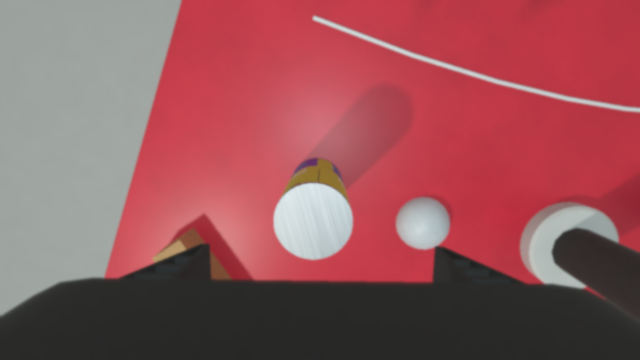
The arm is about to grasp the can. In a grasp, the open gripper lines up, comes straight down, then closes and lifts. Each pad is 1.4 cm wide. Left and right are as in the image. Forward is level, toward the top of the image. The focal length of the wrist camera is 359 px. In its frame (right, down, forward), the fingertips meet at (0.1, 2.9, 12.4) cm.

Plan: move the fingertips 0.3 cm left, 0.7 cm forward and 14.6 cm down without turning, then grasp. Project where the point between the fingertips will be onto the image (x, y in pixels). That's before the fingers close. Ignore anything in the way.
(318, 174)

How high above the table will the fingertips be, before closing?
10.2 cm

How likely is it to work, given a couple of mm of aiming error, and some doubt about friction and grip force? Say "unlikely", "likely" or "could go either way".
unlikely
